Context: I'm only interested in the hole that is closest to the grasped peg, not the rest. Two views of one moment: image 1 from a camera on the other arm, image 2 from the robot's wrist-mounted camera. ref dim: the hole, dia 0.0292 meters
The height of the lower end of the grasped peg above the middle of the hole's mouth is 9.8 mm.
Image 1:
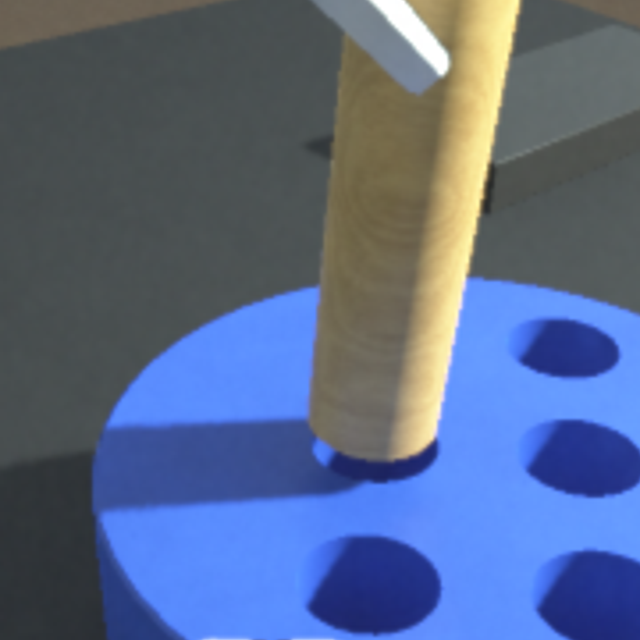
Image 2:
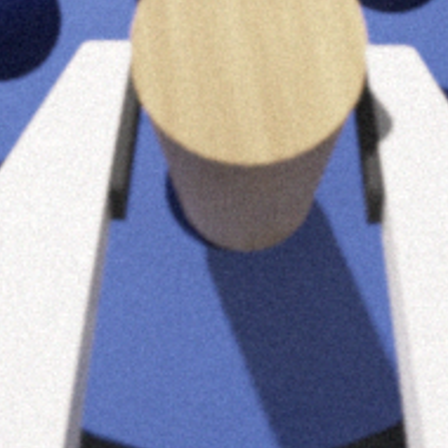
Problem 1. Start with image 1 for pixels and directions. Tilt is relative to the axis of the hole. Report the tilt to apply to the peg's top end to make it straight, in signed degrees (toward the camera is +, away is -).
-3°
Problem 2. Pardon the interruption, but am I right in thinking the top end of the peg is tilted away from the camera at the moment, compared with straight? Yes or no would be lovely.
No
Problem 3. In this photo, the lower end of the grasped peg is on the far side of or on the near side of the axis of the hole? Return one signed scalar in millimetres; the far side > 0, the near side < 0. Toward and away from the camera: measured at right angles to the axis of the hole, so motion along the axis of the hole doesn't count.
-4.1
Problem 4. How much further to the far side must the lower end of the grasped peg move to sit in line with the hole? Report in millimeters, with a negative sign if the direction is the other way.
+4.1
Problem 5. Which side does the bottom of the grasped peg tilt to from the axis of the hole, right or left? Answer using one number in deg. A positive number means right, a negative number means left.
-3
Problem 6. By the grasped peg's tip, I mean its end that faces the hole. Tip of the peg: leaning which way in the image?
Left
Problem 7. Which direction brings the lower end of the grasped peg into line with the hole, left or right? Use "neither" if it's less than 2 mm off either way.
neither
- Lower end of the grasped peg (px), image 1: [371, 418]
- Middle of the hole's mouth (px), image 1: [375, 443]
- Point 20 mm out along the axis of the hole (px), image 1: [381, 369]
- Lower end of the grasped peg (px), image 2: [246, 184]
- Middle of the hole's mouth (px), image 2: [229, 186]
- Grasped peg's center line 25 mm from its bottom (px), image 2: [247, 164]
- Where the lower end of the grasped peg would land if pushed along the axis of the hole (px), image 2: [248, 188]
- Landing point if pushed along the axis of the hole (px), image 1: [369, 453]
